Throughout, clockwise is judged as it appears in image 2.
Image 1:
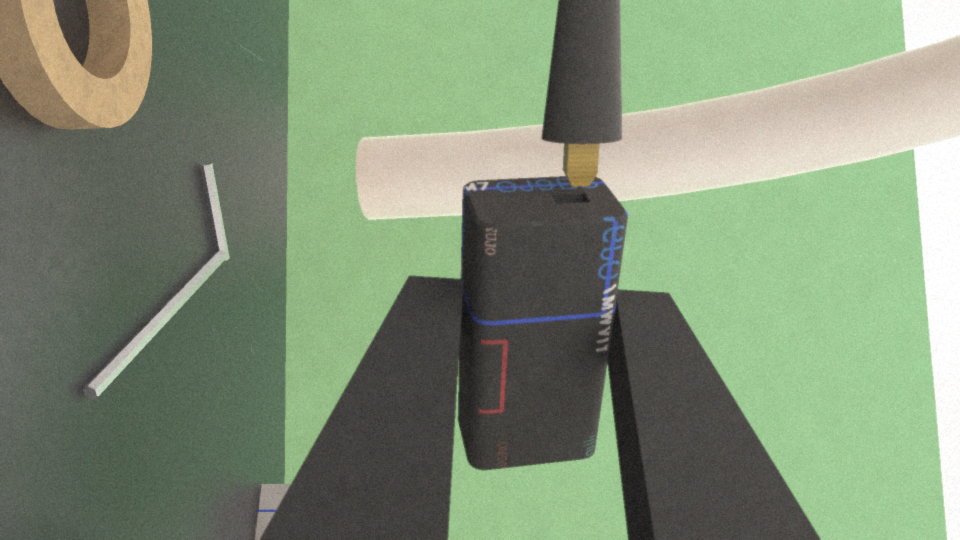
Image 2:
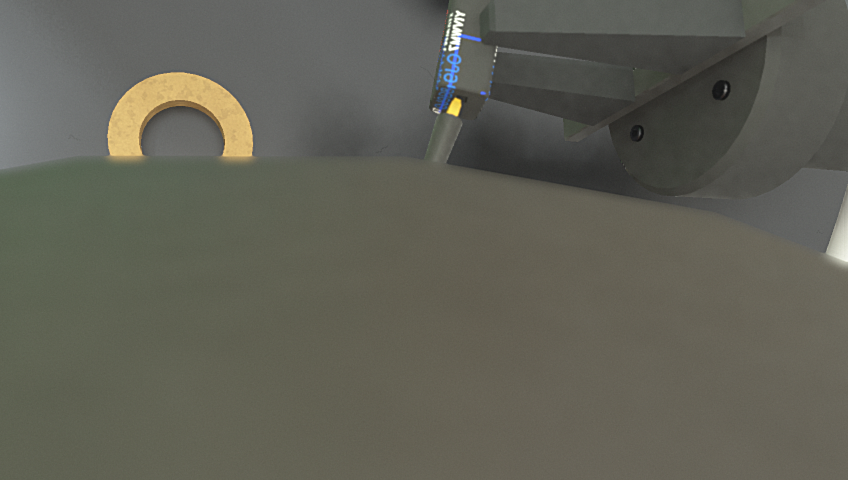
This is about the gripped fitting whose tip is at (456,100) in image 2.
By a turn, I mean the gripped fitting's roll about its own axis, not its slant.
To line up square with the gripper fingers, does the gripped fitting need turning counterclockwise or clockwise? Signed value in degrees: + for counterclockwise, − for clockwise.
7
